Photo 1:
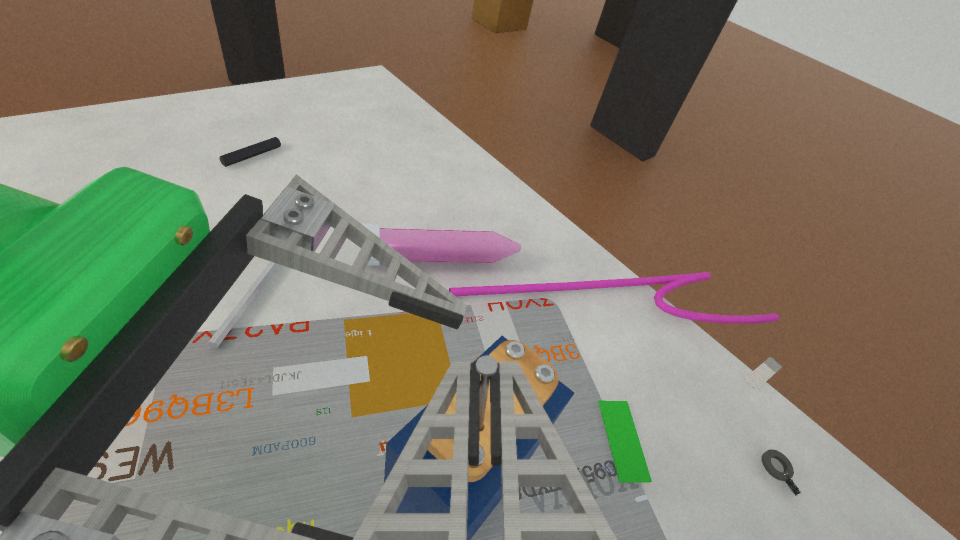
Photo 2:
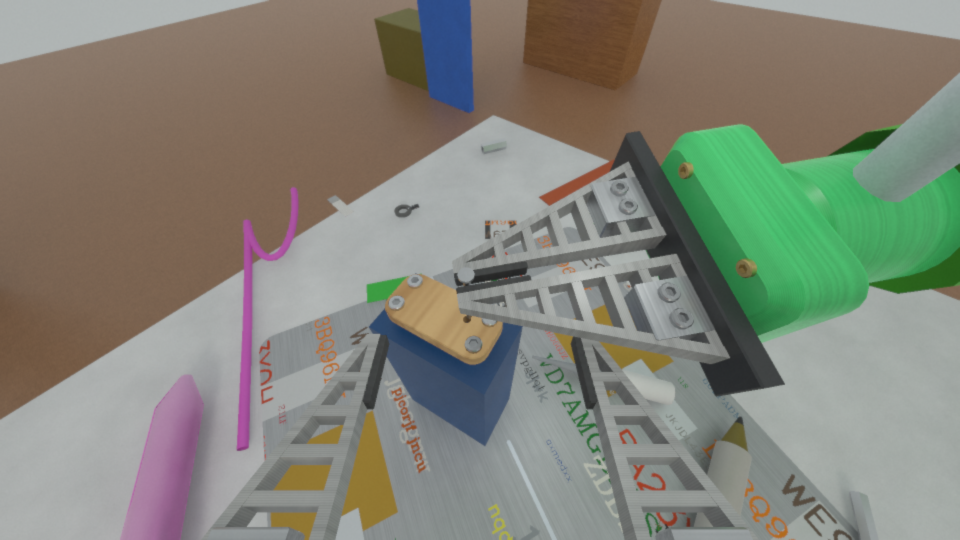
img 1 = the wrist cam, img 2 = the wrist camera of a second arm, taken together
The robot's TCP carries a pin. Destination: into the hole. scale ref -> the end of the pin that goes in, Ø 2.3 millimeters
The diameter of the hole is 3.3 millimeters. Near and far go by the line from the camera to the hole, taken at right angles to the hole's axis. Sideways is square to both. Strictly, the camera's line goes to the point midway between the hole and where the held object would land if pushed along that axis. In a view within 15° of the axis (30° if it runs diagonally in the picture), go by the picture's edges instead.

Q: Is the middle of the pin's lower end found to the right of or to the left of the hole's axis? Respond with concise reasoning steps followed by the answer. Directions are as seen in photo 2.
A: Tip at (469, 318), hole at (466, 319)
Gap along the axis ≈ 0.2 mm
Pushed straight in, it lands at (469, 319)
Its miss has a component of 2.7 px to the right
Scale that way ≈ 2.53 px/mm
Offset = 2.7 / 2.53 = 1.1 mm
Final answer: right
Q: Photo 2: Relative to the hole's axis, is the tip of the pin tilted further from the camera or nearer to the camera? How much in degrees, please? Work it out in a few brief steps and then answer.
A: If it were straight, the pin would be seen about 29° from end-on
It's seen about 22° from end-on
Its rear end leans 29 - 22 = 7° nearer to the camera, so its tip points further from the camera
Final answer: further, 7°
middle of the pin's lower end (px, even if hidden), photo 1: (478, 429)
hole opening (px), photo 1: (479, 426)
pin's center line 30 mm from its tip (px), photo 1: (485, 375)
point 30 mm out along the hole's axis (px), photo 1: (500, 374)
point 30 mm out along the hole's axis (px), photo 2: (462, 273)
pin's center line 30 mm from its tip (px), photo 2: (466, 282)
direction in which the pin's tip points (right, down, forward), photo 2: [0.00, 0.51, 0.86]
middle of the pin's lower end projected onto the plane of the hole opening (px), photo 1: (478, 429)
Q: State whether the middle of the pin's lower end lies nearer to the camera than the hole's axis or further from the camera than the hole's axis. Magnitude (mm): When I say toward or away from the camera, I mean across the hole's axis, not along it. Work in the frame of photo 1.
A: nearer, 1.0 mm
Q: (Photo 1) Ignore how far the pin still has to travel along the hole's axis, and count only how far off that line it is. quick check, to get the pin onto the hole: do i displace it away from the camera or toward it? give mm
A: away from the camera, 1.0 mm
